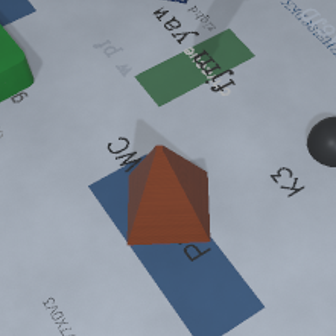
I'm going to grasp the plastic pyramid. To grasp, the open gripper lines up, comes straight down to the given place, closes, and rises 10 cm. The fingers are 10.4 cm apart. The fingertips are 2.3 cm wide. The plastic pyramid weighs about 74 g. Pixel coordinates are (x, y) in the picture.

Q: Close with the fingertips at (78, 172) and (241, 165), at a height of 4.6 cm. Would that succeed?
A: Yes
